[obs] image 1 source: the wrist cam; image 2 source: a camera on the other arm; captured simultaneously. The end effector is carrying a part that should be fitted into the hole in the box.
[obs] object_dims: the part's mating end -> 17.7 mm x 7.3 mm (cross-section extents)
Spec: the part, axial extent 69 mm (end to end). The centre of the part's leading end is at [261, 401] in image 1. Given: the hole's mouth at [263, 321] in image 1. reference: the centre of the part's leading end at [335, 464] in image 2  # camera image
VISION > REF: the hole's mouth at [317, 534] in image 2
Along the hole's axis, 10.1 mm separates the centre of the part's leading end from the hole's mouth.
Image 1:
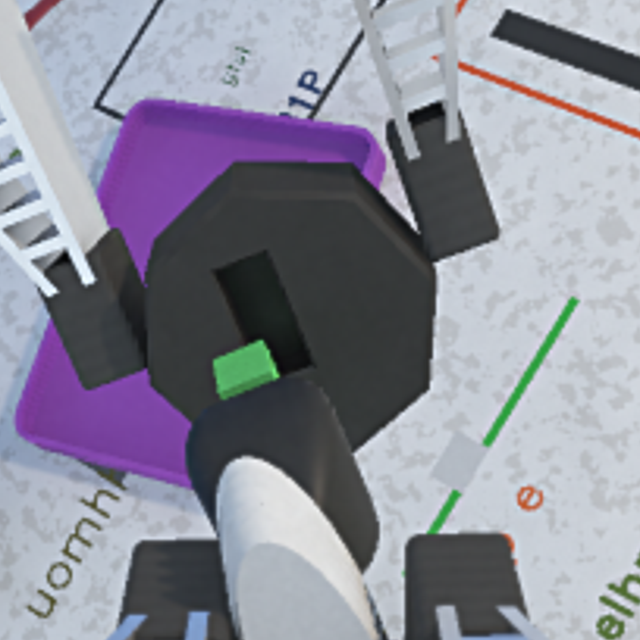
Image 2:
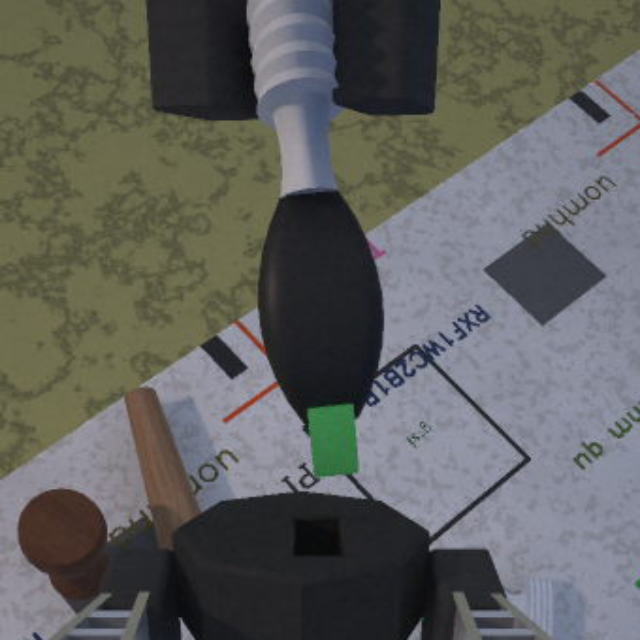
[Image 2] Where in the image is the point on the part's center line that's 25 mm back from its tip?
[320, 314]
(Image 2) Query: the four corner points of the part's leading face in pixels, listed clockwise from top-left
[314, 457], [352, 453], [358, 473], [315, 477]
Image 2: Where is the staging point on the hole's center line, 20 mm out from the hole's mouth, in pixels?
[318, 417]
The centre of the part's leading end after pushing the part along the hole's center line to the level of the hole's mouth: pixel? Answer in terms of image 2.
[334, 520]
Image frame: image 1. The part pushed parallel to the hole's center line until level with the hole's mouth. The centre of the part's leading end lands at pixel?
[262, 372]
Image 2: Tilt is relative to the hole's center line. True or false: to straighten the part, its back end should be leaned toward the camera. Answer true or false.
true
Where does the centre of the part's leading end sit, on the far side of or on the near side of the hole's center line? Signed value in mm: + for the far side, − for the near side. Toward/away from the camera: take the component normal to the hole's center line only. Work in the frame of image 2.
7.4
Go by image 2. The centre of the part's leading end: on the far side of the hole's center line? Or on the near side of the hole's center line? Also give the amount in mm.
7.4 mm to the far side
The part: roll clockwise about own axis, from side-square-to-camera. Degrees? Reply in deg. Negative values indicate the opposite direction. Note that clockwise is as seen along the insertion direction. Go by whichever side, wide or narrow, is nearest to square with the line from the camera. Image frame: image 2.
-1
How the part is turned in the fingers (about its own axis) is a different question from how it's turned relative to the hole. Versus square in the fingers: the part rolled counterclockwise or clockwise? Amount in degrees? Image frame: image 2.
20° counterclockwise
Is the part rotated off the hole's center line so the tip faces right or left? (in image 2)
right
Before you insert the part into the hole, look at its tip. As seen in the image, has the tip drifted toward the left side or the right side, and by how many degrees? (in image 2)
The right side, 6 degrees
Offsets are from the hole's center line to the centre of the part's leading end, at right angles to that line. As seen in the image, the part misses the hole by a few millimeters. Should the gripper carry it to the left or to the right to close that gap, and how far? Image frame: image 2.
To the left, 2.8 mm
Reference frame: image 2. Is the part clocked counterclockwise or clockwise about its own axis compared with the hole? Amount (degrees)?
0°
